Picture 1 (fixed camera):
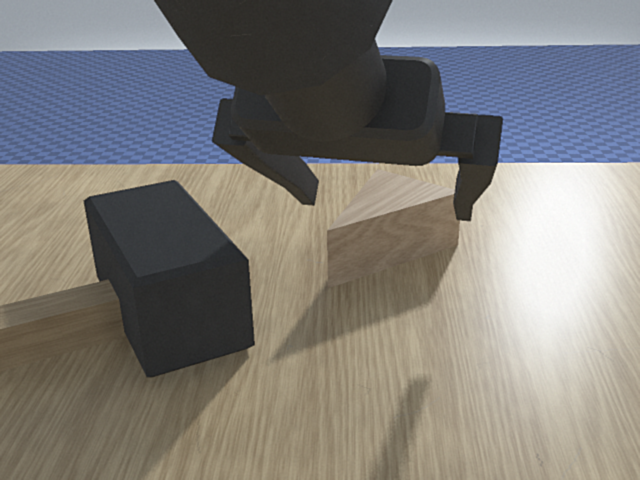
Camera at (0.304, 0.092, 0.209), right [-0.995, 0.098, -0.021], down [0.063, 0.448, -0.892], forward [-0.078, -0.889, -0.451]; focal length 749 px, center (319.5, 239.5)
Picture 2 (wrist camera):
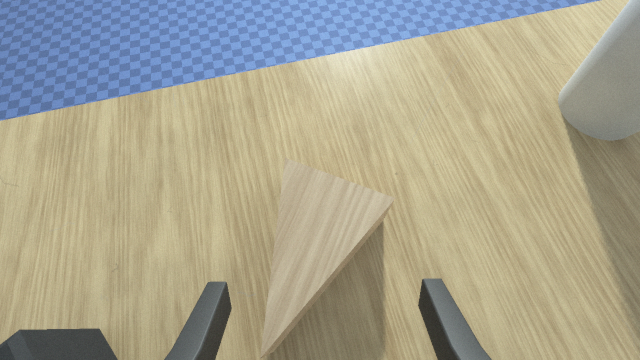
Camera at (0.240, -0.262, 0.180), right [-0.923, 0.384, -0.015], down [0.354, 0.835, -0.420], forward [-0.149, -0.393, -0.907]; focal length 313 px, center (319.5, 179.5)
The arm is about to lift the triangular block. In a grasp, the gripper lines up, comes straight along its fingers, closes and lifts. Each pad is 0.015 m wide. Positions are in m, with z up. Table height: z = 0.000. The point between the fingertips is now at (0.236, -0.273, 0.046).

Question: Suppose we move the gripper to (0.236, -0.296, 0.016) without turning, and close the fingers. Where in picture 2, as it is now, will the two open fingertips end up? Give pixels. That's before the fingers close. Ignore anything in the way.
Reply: (234, 256) and (382, 253)

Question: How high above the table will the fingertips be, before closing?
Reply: 0.016 m

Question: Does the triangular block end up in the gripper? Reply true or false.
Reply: true

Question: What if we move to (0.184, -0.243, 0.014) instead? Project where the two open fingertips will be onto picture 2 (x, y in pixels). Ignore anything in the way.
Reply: (369, 318) and (529, 315)

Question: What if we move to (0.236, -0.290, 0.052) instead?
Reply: (213, 252) and (402, 249)
